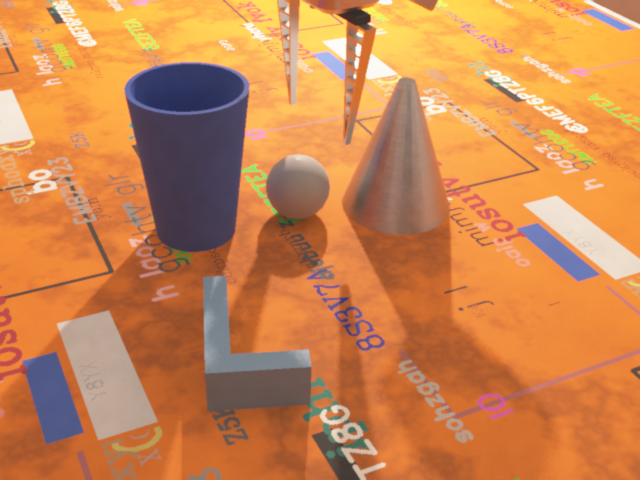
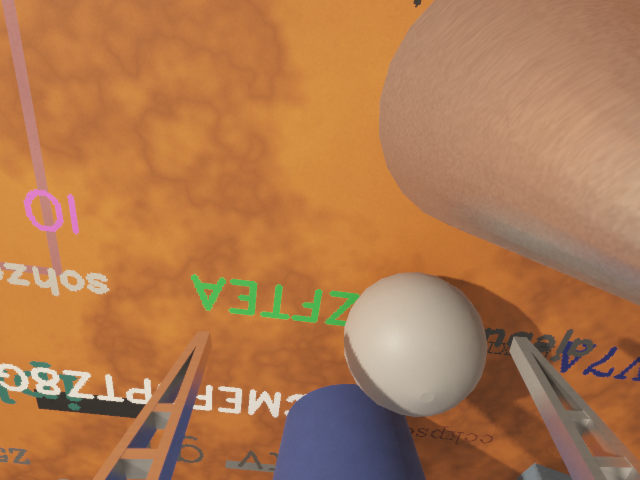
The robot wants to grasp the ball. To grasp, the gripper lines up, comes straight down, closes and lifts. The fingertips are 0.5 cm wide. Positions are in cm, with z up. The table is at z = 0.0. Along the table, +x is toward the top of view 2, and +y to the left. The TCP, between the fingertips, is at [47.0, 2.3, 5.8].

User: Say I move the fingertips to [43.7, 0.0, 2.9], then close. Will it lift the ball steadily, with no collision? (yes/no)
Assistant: yes

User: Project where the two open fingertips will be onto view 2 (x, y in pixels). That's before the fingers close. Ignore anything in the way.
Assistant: [311, 354] and [527, 358]

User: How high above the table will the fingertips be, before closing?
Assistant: 2.9 cm

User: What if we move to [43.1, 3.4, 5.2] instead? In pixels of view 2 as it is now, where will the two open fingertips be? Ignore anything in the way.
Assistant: [194, 424] and [438, 428]

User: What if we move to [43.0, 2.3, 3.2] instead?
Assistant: [242, 378] and [457, 381]
